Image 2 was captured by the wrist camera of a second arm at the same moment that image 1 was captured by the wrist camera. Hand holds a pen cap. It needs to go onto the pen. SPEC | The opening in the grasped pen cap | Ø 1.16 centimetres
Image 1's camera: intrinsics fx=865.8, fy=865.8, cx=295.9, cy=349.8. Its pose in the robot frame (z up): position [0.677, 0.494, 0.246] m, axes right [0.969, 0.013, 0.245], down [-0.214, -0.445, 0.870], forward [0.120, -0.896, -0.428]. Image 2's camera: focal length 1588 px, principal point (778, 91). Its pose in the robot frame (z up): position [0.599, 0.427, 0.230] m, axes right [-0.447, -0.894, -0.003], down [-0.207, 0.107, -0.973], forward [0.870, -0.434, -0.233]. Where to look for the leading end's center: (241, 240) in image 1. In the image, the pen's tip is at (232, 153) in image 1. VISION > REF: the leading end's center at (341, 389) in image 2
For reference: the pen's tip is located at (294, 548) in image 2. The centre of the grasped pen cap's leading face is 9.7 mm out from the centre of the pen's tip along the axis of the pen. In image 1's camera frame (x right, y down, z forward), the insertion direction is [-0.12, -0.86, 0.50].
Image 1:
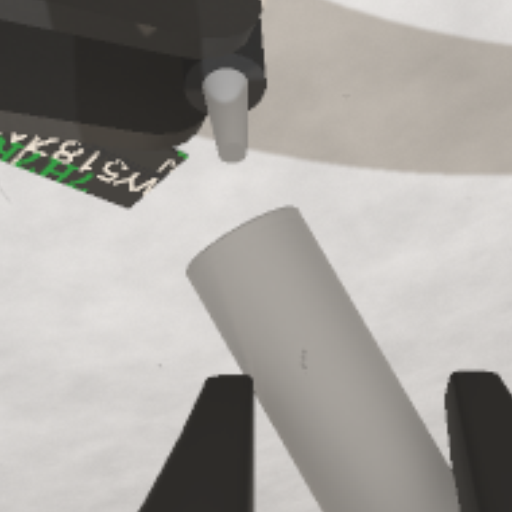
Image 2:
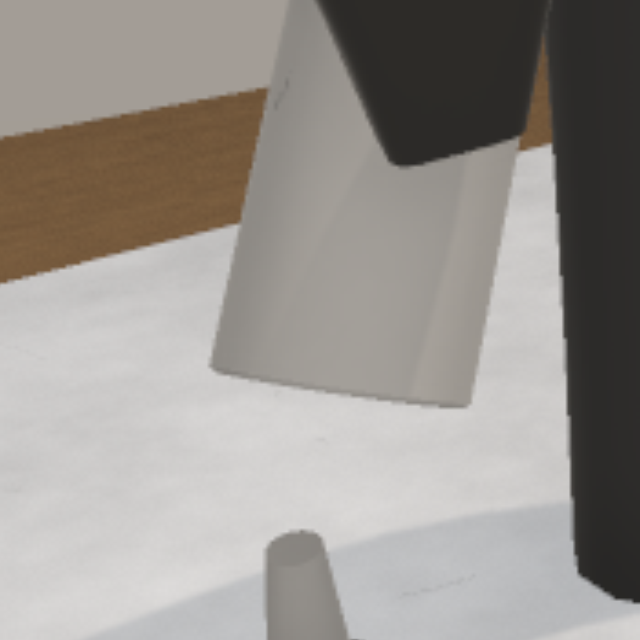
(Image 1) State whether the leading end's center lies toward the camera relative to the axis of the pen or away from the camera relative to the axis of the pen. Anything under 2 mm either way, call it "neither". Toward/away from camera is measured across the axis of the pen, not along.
away
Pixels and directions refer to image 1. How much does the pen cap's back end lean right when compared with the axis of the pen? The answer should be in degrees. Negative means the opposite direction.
23.7
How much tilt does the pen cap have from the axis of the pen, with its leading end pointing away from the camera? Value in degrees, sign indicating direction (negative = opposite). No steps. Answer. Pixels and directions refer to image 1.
-24.5
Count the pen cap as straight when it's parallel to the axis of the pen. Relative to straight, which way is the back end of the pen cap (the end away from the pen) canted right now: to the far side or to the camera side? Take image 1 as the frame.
Far side
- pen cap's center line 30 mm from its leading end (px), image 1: (376, 472)
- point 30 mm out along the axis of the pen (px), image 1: (257, 383)
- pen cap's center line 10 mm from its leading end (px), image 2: (376, 216)
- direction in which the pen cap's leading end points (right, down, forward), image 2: [-0.15, 0.97, -0.18]
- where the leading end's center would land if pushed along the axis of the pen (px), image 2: (358, 530)
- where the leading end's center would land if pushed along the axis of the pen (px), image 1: (234, 175)
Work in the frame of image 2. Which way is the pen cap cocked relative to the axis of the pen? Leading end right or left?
left
